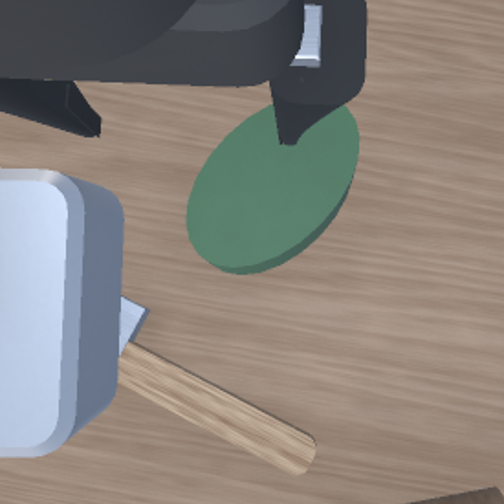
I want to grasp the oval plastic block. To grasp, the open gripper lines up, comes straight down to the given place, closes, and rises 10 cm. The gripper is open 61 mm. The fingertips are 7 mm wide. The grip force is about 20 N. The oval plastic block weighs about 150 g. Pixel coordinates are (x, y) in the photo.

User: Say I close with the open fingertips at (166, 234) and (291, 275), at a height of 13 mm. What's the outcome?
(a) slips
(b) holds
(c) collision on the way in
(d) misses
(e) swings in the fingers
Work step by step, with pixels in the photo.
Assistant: Way in: clear.
The fingers overlap it by 27 mm from their tips.
They meet a corner or a slope.
That's too steep for friction to hold.
Answer: a
